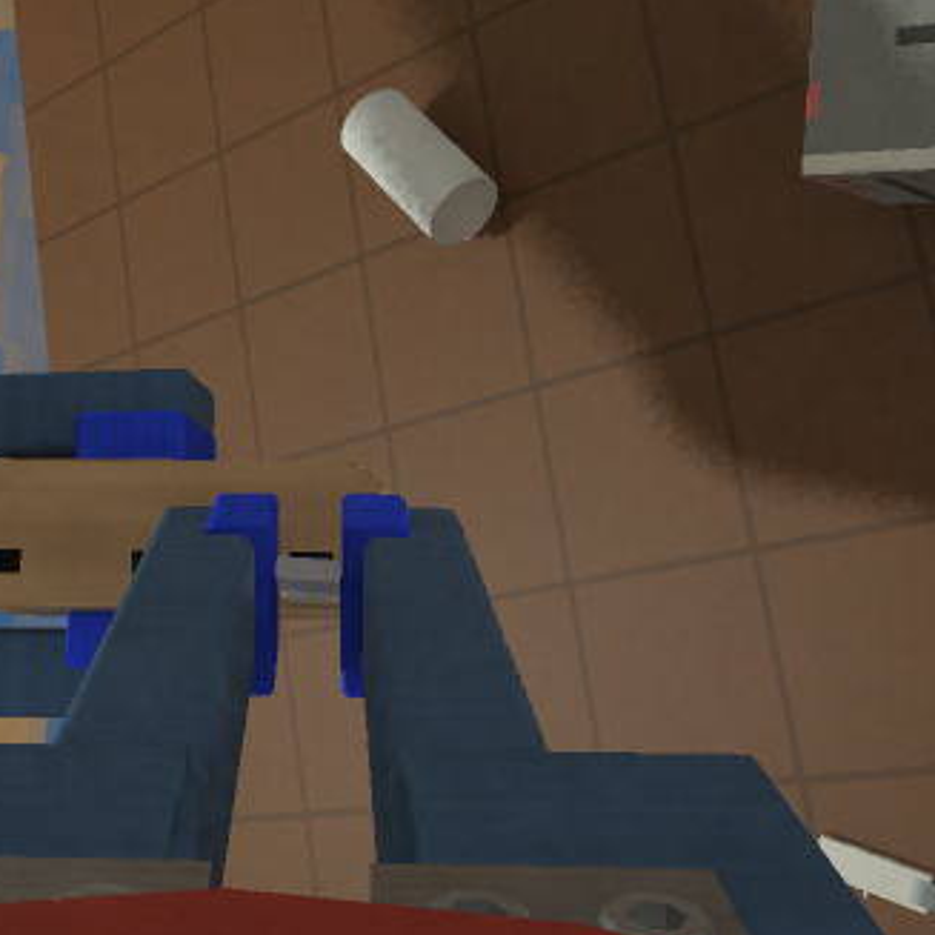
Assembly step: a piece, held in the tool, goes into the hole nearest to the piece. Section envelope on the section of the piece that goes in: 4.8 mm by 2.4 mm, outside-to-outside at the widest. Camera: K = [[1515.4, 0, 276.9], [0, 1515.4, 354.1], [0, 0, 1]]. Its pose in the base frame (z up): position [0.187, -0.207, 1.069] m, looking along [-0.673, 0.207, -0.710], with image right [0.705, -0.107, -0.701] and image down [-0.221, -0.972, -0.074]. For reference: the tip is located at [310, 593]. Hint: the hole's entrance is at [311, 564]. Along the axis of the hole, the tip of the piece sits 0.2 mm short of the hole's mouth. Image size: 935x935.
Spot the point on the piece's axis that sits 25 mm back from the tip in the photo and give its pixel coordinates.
[308, 570]

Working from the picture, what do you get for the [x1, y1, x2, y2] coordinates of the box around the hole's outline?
[288, 551, 333, 577]

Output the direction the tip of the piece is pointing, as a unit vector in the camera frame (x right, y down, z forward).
[0.03, 0.25, 0.97]

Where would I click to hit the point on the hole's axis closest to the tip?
[311, 564]

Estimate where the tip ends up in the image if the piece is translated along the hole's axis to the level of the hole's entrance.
[310, 593]

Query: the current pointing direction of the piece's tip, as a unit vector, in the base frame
[-0.69, -0.05, -0.73]

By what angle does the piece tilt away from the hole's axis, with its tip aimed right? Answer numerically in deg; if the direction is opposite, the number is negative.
0

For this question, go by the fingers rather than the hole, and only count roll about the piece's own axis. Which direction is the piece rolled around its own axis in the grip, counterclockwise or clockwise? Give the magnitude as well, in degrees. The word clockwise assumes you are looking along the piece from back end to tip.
clockwise, 4 degrees

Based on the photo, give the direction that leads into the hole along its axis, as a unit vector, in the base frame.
[-0.69, -0.04, -0.73]

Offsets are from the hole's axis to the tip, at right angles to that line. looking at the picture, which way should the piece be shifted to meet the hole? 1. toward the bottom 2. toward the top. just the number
2

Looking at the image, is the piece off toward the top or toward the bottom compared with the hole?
It's off toward the bottom of the image.

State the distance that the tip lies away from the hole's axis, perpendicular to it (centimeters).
0.4 cm
